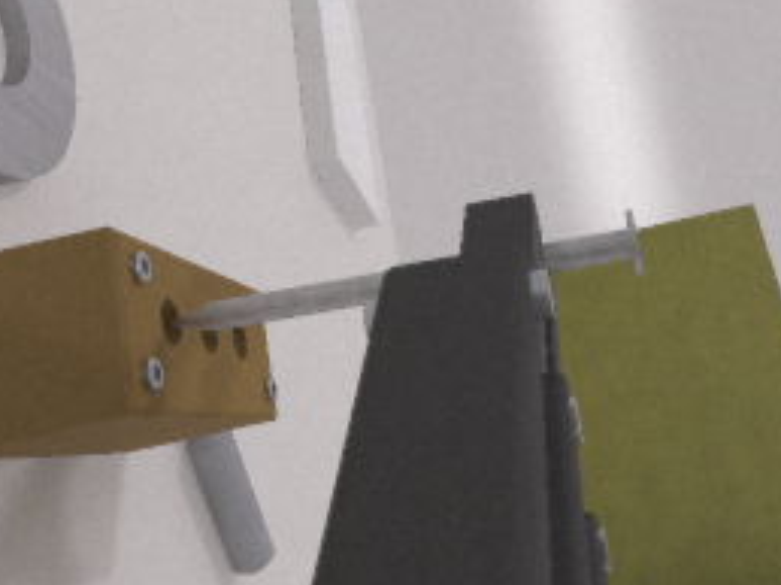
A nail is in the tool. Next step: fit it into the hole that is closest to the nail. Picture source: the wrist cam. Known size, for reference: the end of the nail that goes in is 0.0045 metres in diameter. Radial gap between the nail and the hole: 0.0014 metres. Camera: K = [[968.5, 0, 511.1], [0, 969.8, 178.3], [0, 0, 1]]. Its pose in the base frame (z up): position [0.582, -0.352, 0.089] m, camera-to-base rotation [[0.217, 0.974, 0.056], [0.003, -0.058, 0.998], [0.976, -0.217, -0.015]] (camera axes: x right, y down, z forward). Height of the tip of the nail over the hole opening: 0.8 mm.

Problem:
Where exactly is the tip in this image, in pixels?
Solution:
(172, 323)

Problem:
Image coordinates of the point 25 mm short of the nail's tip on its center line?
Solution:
(331, 295)

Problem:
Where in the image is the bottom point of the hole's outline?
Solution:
(176, 346)

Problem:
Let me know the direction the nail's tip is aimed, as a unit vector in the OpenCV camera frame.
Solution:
[-0.98, 0.18, 0.09]

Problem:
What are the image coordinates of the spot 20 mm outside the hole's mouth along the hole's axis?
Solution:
(297, 294)

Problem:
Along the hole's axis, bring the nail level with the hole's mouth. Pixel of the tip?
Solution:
(167, 324)

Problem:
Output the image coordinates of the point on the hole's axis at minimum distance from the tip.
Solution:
(176, 321)

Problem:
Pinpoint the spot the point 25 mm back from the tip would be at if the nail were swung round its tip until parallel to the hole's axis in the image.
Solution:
(332, 288)

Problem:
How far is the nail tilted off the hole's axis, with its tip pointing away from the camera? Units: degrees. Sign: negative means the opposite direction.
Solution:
4.0

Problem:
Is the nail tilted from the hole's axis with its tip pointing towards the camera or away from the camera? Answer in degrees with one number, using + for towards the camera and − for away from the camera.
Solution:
-4.0

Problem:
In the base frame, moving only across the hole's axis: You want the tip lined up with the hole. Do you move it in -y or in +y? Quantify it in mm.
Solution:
1.7 mm +y

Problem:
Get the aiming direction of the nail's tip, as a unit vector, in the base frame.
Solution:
[-0.03, 0.08, -1.00]

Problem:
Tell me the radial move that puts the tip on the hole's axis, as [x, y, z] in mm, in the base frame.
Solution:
[0.0, 1.7, 0.0]

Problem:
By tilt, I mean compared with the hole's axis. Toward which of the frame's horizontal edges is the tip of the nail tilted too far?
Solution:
Toward the top edge
